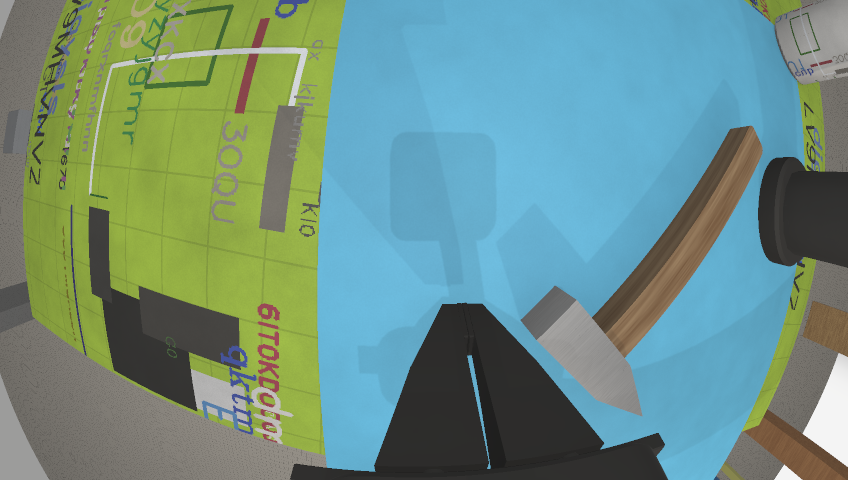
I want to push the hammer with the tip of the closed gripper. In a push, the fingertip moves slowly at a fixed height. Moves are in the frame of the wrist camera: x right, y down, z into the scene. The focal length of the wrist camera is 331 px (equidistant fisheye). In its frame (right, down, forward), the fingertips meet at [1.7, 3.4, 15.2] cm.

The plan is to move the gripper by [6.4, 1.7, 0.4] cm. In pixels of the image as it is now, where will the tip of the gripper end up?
[579, 336]

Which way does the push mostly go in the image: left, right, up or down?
right

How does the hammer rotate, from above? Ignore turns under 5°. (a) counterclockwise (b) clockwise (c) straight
c
